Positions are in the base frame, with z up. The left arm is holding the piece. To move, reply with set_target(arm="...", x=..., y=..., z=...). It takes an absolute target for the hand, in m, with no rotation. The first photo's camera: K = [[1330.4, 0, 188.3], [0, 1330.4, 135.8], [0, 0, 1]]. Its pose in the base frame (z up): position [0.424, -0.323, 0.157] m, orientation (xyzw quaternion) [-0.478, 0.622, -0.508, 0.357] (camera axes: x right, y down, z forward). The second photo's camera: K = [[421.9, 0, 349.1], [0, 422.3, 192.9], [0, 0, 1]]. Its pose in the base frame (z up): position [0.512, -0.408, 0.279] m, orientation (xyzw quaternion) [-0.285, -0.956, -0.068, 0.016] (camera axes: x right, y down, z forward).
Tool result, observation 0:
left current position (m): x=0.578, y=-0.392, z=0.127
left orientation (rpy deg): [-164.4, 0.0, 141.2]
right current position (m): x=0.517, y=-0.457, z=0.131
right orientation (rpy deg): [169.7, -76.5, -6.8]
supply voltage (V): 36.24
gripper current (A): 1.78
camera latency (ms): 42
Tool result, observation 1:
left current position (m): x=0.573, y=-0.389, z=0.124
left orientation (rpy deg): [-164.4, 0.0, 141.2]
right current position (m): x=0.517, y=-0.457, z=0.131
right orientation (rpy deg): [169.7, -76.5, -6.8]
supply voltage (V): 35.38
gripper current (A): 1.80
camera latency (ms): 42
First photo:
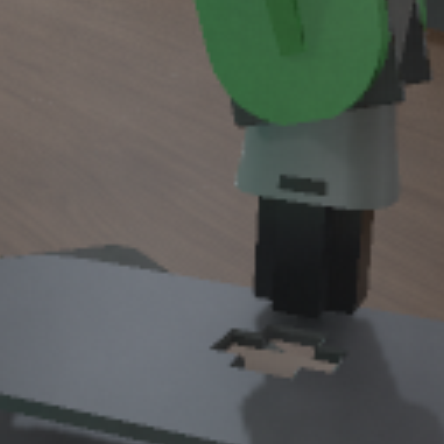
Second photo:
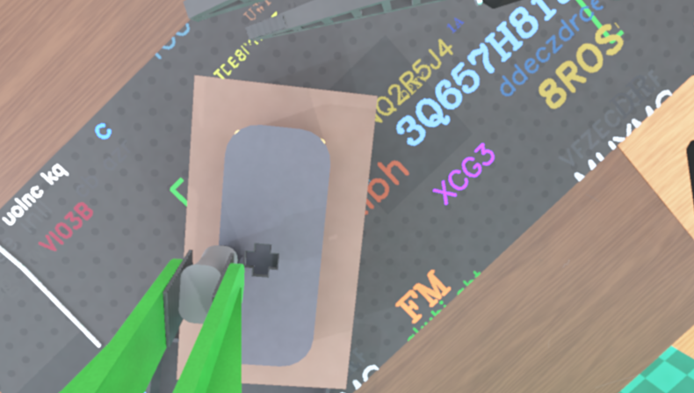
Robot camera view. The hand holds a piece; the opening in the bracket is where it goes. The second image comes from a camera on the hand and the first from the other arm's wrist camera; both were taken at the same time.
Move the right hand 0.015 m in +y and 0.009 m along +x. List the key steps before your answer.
Now at x=0.517, y=-0.457, z=0.131
Move by x=0.009, y=0.015, z=0.000
x: 0.517 + 0.009 = 0.526
y: -0.457 + 0.015 = -0.442
z: 0.131 + 0.000 = 0.131
Final answer: set_target(arm="right", x=0.526, y=-0.442, z=0.131)
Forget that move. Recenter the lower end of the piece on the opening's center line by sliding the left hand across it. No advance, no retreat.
set_target(arm="left", x=0.561, y=-0.381, z=0.124)
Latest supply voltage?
35.38 V
